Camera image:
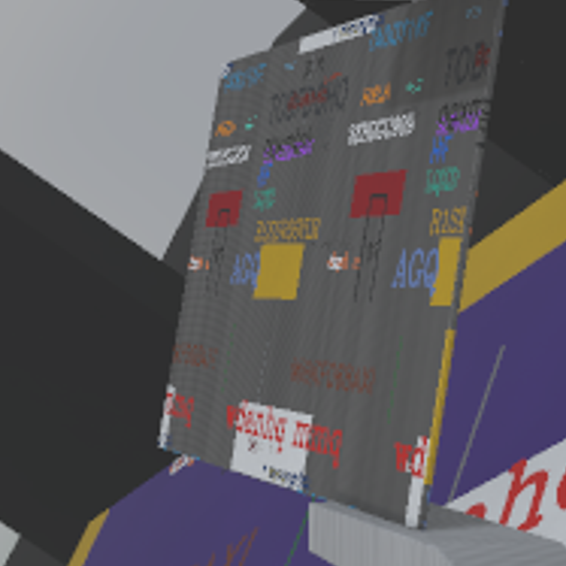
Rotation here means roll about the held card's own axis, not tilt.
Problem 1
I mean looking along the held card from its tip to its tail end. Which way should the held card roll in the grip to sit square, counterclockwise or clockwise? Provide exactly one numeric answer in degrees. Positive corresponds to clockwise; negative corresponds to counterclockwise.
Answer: +9
